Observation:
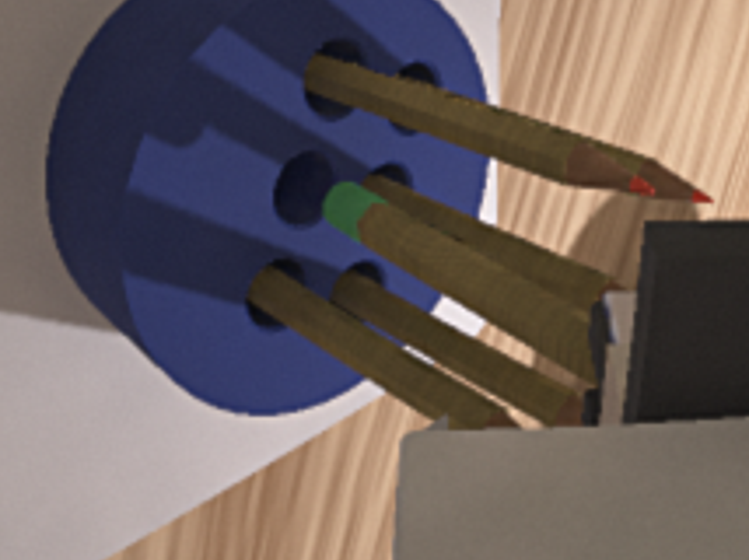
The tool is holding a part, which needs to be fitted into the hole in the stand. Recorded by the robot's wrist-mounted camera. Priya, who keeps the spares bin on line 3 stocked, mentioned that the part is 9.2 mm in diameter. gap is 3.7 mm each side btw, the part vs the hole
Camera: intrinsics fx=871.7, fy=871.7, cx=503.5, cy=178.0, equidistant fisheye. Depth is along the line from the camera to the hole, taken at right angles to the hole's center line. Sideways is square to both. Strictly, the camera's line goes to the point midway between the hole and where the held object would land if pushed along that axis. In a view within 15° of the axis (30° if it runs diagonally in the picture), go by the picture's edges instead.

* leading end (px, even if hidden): (339, 202)
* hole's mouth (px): (306, 189)
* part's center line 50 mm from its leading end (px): (530, 314)
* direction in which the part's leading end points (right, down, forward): [-0.71, -0.33, 0.62]
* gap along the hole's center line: 0.0198 m
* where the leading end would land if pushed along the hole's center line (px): (280, 172)
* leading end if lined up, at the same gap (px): (366, 219)

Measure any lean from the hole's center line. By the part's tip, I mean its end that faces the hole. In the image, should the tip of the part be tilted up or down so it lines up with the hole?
down

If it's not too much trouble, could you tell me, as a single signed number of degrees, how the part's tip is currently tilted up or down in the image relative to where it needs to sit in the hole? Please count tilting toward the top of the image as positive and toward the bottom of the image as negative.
+3°

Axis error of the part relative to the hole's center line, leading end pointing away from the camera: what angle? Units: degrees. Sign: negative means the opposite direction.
2

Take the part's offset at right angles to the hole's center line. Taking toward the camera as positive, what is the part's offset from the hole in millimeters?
9.0 mm
